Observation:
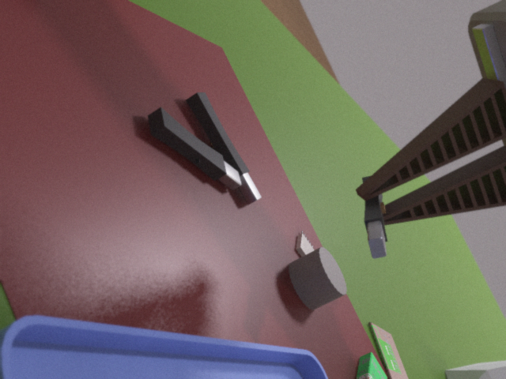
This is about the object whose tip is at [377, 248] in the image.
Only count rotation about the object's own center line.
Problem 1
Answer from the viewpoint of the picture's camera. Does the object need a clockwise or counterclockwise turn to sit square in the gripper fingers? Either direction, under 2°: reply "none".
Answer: Counterclockwise
